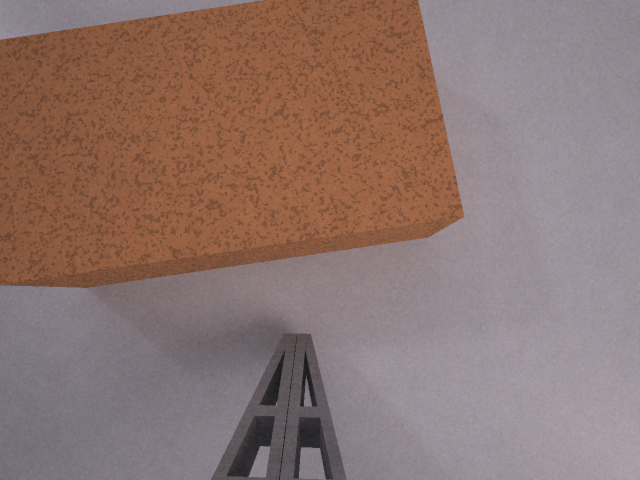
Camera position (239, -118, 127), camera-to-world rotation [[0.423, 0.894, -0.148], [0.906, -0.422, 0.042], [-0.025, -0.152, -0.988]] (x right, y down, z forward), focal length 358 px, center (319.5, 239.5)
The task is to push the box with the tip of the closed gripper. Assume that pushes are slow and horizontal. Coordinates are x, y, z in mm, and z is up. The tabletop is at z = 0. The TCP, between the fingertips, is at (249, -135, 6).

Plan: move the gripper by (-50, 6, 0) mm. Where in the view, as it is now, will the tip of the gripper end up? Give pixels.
(254, 205)

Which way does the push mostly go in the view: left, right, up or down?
up

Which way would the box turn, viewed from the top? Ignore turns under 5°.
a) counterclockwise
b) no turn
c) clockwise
b
